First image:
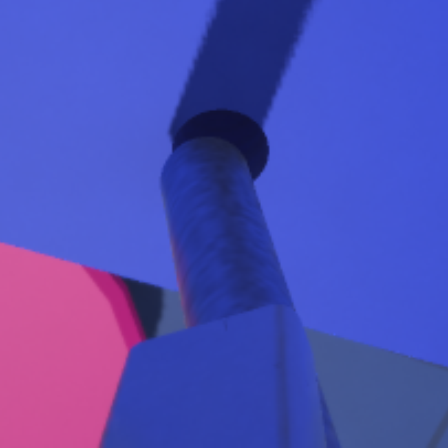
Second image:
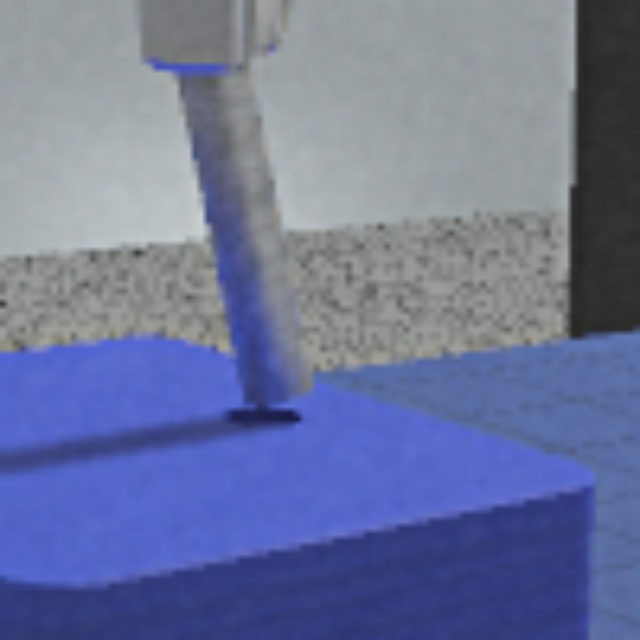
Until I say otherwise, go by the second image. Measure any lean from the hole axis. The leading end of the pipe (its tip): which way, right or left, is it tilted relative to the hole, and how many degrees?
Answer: Right, 12°

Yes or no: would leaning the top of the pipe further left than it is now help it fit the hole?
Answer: no

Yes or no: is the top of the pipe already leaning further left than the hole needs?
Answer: yes

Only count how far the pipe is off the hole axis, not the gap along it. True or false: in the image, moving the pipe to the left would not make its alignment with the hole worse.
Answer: True

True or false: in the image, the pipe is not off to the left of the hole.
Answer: True

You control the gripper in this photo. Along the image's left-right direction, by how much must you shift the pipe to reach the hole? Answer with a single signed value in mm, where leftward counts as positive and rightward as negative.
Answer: +1.6 mm

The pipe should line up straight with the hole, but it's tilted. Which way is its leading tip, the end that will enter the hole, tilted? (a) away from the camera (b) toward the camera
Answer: a

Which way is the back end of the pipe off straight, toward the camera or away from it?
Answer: Toward the camera, by 6°.

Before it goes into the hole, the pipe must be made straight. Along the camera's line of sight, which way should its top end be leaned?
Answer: Away from the camera
